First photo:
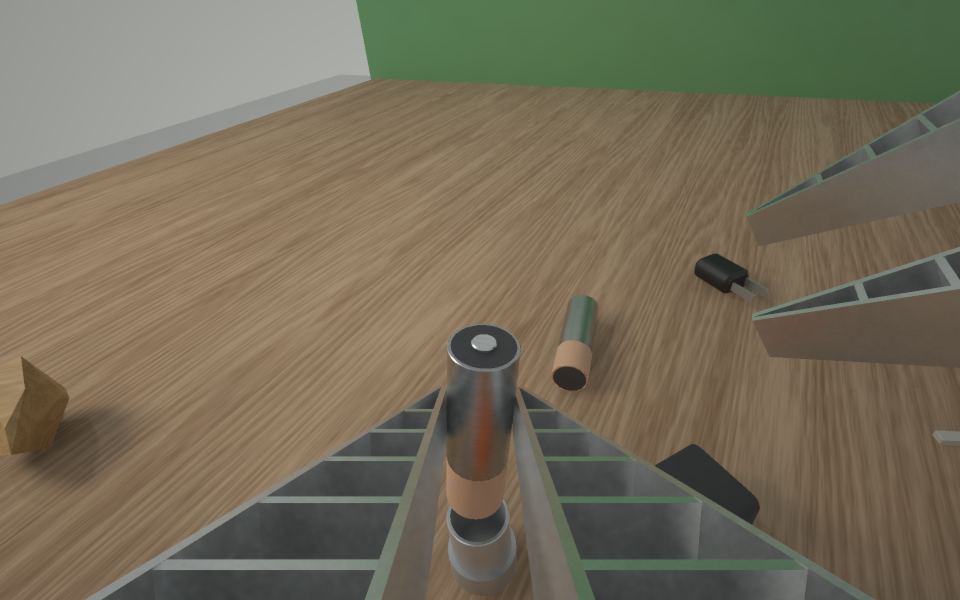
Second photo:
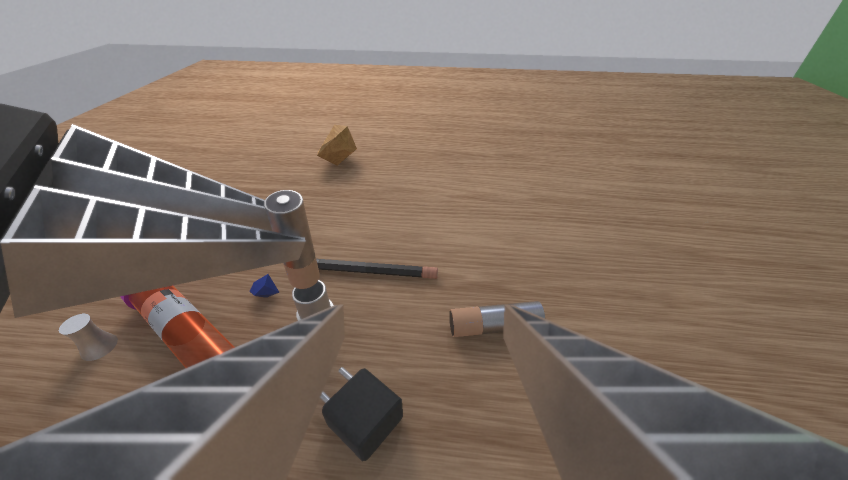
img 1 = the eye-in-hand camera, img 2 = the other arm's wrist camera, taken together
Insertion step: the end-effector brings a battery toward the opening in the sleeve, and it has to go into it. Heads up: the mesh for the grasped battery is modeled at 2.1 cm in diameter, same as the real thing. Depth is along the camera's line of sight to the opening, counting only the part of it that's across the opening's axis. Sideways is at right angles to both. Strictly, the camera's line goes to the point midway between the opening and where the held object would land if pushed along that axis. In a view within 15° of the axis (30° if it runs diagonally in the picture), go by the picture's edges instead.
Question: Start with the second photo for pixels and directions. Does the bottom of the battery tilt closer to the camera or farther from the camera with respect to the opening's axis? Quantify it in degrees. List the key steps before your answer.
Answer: If it were straight, the battery would be seen about 47° from end-on
It's seen about 40° from end-on
Its top leans 47 - 40 = 7° closer to the camera, so its bottom points farther from the camera
=> Farther, 7°
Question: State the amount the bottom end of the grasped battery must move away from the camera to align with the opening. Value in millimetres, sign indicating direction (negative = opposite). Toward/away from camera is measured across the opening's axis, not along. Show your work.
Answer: The second photo: bottom at (304, 277), opening at (308, 290)
The first photo: bottom at (475, 492), opening at (477, 514)
Let g be the gap along the axis, d the offset away from the second photo's camera, and s the offset to the right in the second photo
s ≈ 0.0 mm
In the second photo it looks 10.1 mm out along the axis: 0.7 g + 0.72 d = 10.1
In the first photo it looks 0.0 mm across the axis (right is positive): -1.0 d + 0.07 s = 0.0
Solving: g = 14.4 mm, d = 0.0 mm
=> 0.0
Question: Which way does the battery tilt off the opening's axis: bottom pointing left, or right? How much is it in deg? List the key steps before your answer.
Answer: Bottom at (304, 277)
50 mm back along its center line: (290, 226)
If it were straight, that would be at (286, 221)
The difference has a component of 2.0 px right
At about 1.73 px/mm, that's 2.0 / 1.73 = 1.2 mm
Its top leans asin(1.2 / 50) = 1° that way, so its bottom points left
=> Left, 1°
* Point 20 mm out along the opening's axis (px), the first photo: (474, 484)
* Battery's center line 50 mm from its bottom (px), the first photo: (481, 395)
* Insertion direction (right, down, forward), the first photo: [0.07, 0.81, 0.58]
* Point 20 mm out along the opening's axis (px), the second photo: (302, 271)
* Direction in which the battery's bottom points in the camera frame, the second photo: [-0.07, 0.70, 0.71]
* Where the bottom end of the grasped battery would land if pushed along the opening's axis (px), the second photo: (308, 290)
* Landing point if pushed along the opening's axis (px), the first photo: (477, 514)
